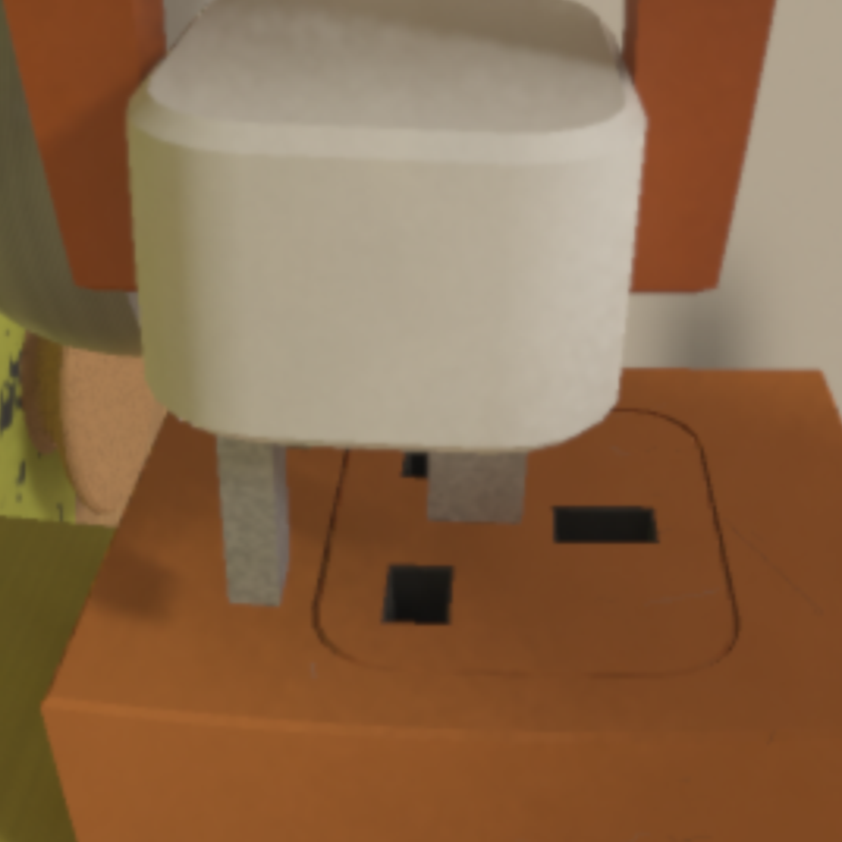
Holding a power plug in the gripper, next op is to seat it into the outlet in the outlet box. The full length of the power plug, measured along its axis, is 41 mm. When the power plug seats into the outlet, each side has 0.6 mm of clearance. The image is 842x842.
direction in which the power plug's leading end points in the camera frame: [-0.04, 0.93, 0.37]
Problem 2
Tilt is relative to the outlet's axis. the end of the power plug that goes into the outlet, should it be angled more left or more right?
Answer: right
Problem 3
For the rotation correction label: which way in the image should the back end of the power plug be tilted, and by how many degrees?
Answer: Left, 1.5°
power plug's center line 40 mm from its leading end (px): (394, 60)
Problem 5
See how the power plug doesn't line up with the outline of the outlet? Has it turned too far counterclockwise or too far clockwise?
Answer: counterclockwise
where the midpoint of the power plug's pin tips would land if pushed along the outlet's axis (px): (389, 578)
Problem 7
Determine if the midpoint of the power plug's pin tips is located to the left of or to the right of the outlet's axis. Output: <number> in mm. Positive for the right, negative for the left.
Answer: -13
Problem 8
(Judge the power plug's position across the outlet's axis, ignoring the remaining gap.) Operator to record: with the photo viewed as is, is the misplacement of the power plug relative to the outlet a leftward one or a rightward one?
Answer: Leftward
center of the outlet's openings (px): (526, 523)
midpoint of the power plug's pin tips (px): (387, 508)
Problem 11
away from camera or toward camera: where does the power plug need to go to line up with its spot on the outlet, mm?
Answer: away from camera, 9 mm
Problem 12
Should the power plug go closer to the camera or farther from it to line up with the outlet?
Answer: Farther
